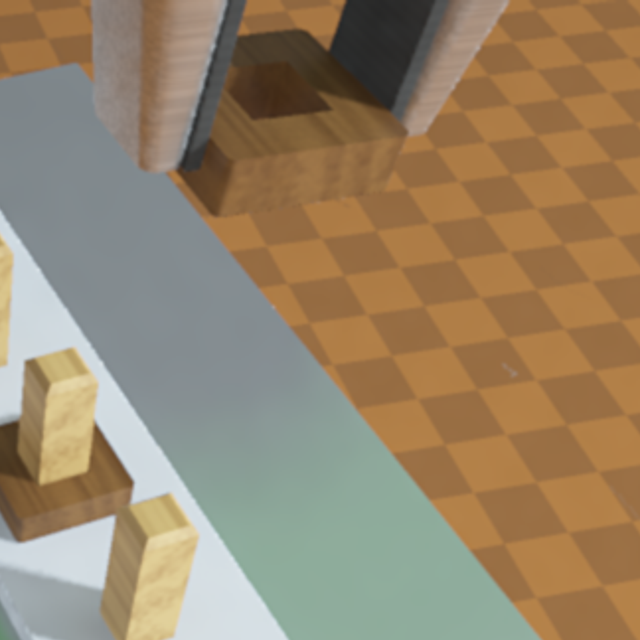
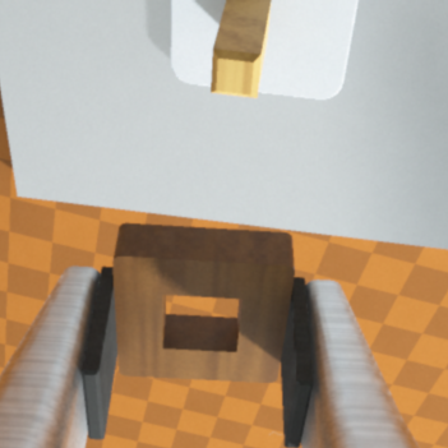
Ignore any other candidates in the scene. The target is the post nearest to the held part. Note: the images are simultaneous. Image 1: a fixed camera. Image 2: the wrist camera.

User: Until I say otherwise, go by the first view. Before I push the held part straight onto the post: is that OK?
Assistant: No. Tilt the held part's back end 5 deg to the left and 4 deg nearer to the camera, pivoting on its leading end. Shift the held part 2.2 mm to the left and 1.6 mm nearer to the camera. Then slide it straight on.

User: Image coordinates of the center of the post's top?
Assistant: (159, 515)

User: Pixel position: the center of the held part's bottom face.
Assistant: (252, 148)

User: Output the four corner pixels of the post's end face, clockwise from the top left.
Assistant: (128, 506), (169, 493), (190, 525), (149, 538)

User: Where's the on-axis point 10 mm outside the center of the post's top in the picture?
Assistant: (167, 477)

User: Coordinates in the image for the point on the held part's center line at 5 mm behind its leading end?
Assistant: (263, 113)

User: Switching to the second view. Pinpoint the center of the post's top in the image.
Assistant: (234, 77)

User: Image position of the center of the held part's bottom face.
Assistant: (203, 289)

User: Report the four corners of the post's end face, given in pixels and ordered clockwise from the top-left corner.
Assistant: (218, 58), (253, 62), (250, 95), (216, 90)

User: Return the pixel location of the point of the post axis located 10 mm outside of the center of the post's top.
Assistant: (229, 98)

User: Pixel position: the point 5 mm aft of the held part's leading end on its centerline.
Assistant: (201, 310)

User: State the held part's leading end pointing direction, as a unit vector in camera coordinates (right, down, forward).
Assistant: [0.00, -0.70, 0.71]

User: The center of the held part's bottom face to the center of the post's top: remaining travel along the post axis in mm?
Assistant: 72.5 mm

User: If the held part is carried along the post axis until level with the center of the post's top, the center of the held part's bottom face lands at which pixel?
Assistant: (246, 78)

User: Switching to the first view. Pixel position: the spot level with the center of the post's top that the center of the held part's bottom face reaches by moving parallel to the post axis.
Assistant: (172, 511)
